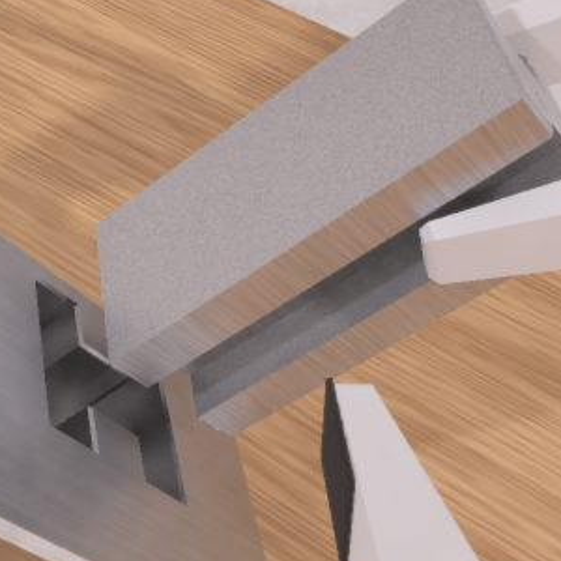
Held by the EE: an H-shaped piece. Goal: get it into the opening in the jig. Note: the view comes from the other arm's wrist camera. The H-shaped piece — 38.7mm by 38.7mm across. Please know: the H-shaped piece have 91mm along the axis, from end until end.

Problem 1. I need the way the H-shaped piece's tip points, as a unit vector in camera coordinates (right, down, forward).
[-0.76, 0.49, 0.42]
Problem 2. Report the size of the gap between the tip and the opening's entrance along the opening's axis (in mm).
9.6
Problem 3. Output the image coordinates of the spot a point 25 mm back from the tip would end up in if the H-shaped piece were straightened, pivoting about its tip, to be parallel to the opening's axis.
(251, 270)
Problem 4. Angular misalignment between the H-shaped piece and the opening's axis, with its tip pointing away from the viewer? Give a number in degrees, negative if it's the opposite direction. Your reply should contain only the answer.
4.4
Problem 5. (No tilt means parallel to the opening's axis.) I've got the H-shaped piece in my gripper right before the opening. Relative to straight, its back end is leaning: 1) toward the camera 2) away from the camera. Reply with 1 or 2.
1
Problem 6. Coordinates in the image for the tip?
(160, 332)
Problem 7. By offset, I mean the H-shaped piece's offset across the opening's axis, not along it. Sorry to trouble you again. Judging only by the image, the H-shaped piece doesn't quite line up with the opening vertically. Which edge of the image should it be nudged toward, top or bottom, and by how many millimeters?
Bottom, 3.9 mm
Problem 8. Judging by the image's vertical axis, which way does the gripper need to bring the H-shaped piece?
Down
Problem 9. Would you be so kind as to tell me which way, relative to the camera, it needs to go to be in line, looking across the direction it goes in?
Toward the camera
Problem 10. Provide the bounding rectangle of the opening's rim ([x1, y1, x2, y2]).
[38, 287, 181, 495]
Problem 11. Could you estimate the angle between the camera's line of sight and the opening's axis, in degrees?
63.8
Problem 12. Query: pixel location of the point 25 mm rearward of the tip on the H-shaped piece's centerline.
(250, 274)
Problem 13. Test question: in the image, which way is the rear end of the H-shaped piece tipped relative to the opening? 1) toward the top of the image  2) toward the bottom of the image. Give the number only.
2
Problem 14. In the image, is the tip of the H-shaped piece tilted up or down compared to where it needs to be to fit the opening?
up
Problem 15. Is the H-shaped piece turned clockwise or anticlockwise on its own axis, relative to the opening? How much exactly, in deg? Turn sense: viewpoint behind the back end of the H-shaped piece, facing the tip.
1.8° anticlockwise
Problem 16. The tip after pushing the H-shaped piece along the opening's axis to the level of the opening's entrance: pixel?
(127, 355)
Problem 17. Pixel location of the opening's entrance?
(110, 389)
